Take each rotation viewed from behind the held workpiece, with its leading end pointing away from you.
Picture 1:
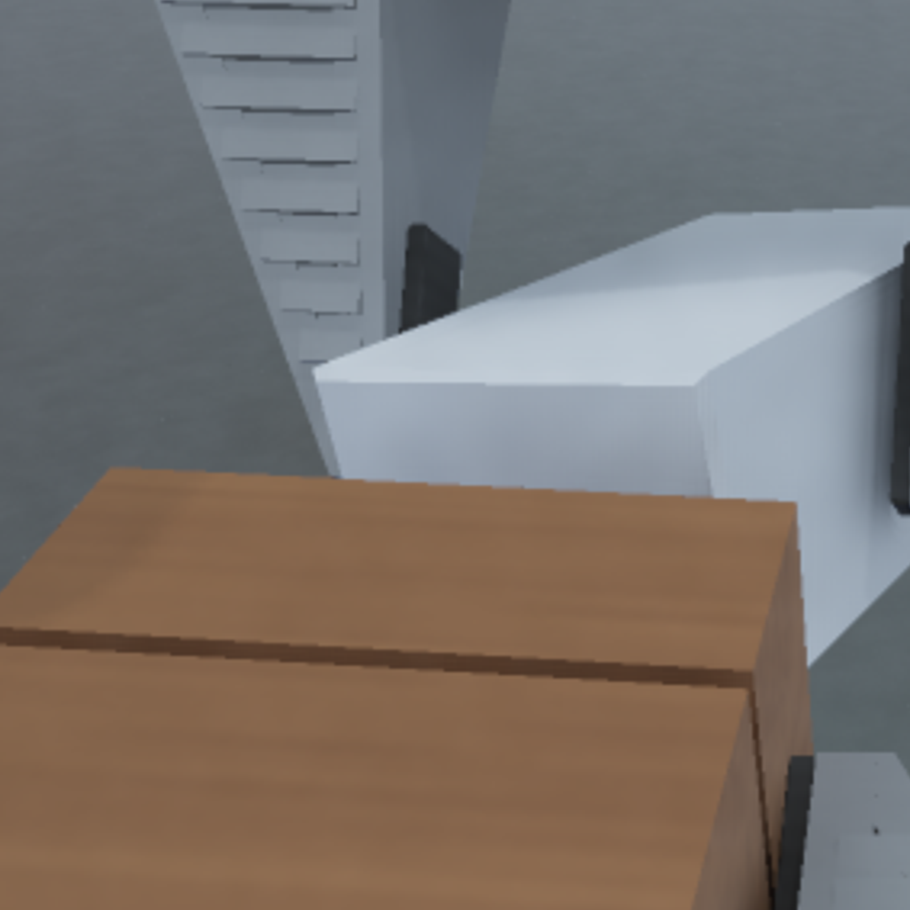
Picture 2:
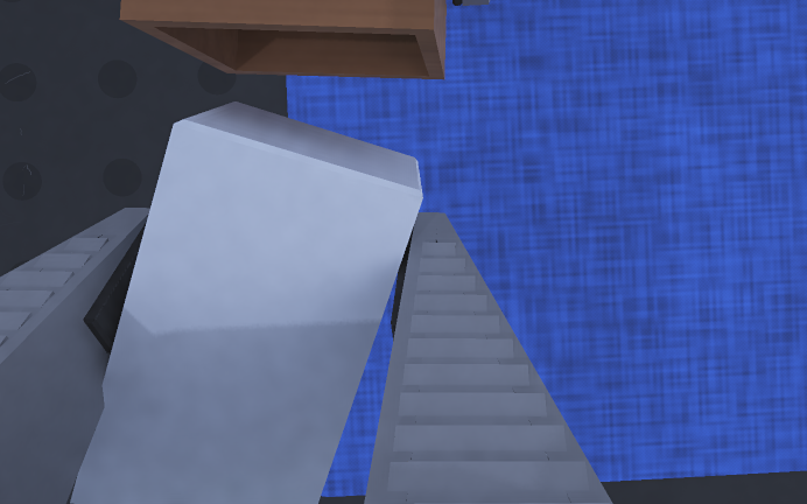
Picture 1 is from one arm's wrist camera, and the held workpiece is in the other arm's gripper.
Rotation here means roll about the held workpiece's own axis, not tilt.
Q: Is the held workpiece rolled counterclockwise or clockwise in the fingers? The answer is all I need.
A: clockwise
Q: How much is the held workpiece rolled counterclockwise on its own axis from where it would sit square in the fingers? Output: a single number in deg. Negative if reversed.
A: -8
